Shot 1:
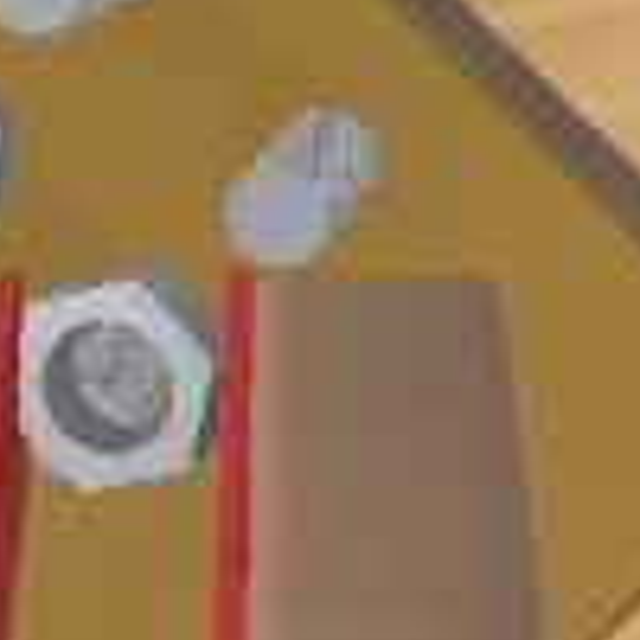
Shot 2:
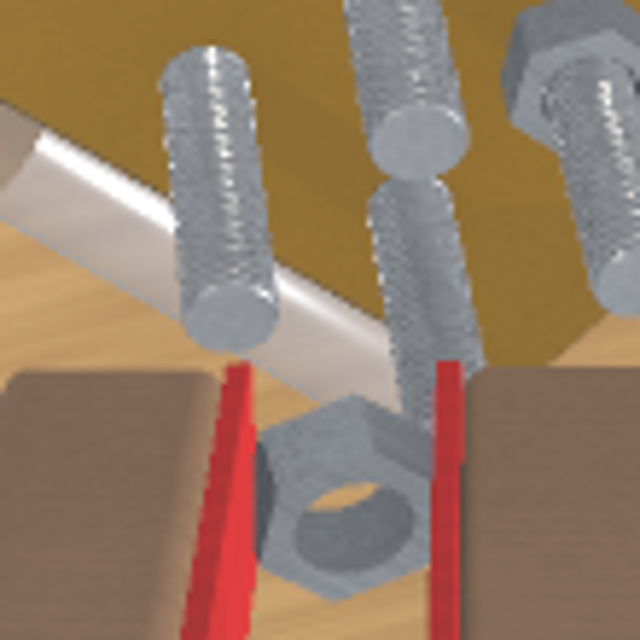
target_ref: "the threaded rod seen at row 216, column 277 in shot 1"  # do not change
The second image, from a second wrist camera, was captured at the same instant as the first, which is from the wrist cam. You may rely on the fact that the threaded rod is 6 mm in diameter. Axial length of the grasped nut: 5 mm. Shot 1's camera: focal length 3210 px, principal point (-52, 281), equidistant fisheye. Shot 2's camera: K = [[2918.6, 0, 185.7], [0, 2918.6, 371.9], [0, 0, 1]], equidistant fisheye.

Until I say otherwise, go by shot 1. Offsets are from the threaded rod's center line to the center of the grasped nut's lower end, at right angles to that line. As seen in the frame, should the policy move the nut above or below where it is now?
Above

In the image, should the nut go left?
No

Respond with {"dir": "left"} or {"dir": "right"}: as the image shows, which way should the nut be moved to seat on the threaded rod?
{"dir": "right"}

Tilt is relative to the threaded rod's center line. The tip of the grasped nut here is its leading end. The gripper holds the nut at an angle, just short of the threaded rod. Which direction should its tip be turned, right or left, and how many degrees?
Left, 6.2 degrees
